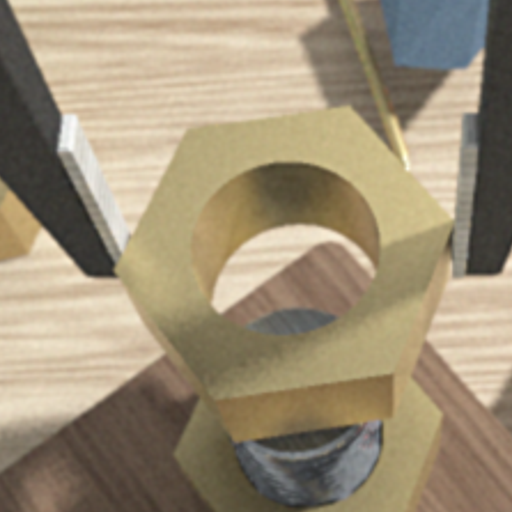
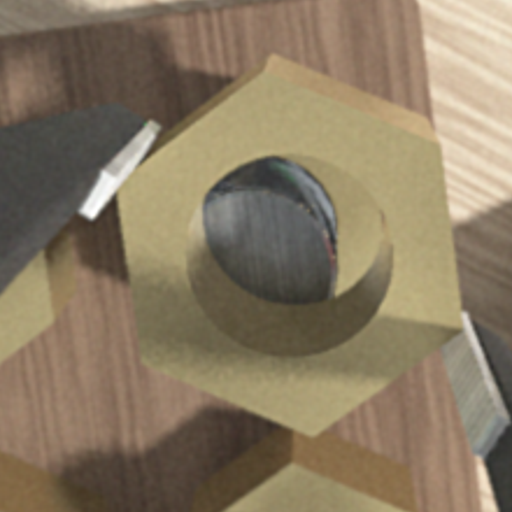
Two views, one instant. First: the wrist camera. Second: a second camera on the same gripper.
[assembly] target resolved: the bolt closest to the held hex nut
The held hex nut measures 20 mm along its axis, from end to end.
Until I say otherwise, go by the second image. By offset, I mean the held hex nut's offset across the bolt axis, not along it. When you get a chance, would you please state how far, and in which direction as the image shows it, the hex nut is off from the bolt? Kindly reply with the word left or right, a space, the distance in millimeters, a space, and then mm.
right 6 mm
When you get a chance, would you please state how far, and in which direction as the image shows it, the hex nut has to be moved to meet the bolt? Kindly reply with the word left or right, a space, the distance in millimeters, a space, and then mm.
left 6 mm
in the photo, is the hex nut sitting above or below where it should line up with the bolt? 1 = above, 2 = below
1
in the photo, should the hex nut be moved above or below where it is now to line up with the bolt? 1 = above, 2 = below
2
